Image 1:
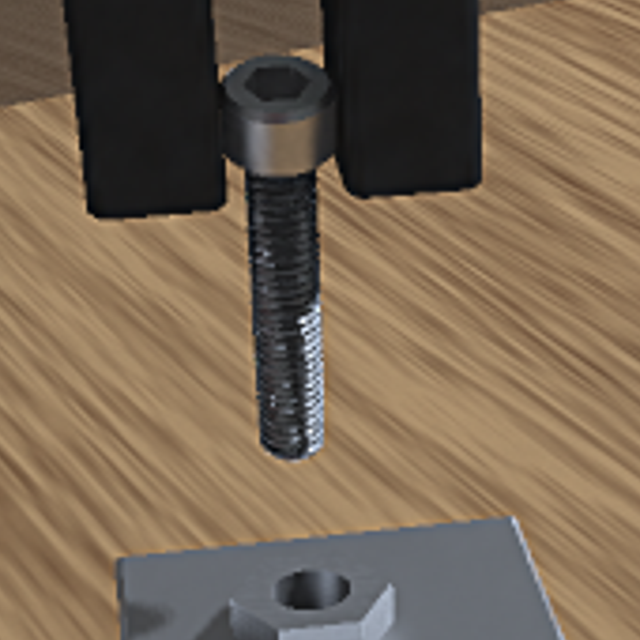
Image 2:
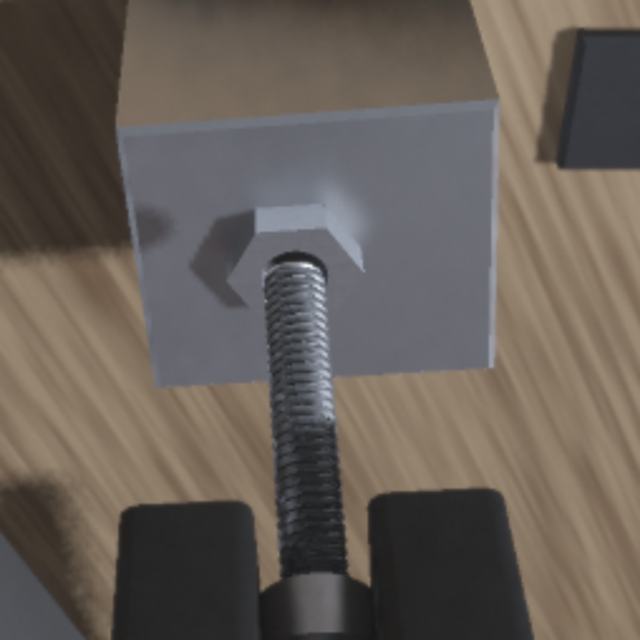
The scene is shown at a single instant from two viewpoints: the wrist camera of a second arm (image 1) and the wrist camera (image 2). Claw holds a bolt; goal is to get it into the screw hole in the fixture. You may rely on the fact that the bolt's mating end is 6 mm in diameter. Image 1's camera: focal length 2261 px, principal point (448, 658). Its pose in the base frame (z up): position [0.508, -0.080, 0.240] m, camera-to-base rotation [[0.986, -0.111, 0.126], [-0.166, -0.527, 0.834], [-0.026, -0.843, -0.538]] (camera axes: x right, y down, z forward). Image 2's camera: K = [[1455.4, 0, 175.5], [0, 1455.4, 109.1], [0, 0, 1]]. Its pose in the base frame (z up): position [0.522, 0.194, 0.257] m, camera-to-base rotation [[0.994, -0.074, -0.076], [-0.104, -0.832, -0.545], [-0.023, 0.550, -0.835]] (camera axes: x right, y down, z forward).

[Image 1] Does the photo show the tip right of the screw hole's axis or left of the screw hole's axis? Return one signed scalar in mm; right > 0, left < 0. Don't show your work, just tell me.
-0.8
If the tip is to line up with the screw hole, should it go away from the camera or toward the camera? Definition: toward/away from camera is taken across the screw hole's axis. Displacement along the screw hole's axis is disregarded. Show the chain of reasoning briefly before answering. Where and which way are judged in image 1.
Image 1: tip at (292, 440), screw hole at (311, 589)
Image 2: tip at (293, 277), screw hole at (294, 277)
Let g be the gap along the axis, d the offset away from image 1's camera, and s the offset to the right in image 1
s ≈ -0.8 mm
In image 1 it looks 13.5 mm out along the axis: 0.86 g + 0.51 d = 13.5
In image 2 it looks 0.1 mm out along the axis: 0.64 g - 0.76 d + 0.06 s = 0.1
Solving: g = 10.5 mm, d = 8.7 mm
Answer: Toward
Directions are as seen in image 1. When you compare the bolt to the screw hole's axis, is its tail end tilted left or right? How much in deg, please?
Right, 1°
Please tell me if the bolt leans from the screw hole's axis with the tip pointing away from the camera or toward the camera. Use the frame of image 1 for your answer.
Away
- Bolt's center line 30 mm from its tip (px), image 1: (280, 161)
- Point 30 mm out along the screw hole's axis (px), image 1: (290, 276)
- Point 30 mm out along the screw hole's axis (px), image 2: (310, 494)
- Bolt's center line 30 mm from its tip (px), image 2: (314, 575)
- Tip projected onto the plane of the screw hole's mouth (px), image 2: (288, 211)
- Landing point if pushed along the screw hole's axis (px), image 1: (299, 542)
